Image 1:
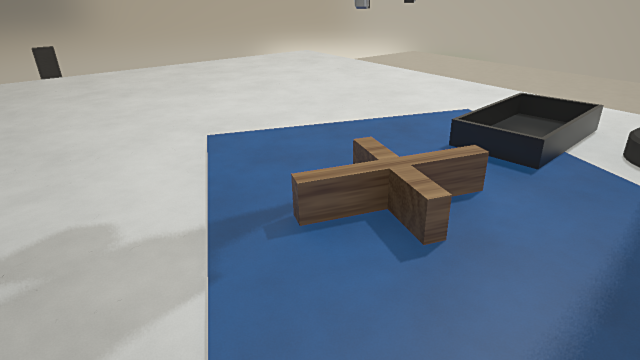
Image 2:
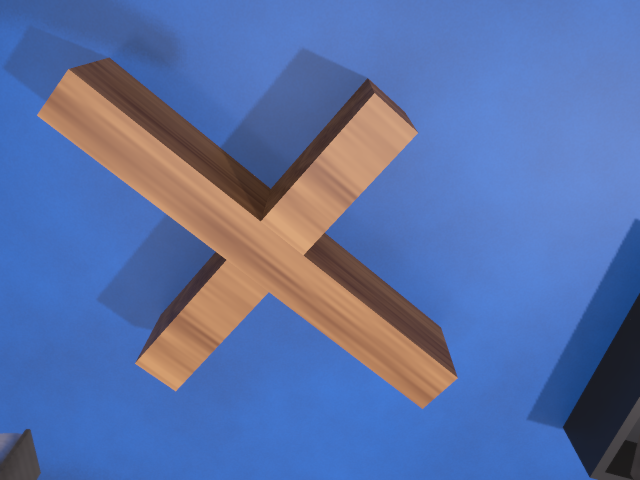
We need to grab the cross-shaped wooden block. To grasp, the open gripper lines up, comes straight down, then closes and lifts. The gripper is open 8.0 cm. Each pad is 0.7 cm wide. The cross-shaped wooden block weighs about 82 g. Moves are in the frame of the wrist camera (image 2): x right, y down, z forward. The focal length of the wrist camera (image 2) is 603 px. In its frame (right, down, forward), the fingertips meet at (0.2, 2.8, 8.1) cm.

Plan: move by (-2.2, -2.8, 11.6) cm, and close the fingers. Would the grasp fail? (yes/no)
no

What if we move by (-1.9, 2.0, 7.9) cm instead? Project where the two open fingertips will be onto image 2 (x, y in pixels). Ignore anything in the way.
(105, 423) and (407, 423)

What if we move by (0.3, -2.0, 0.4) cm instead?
(68, 298) and (636, 296)

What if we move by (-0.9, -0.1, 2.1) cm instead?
(42, 403) and (514, 403)
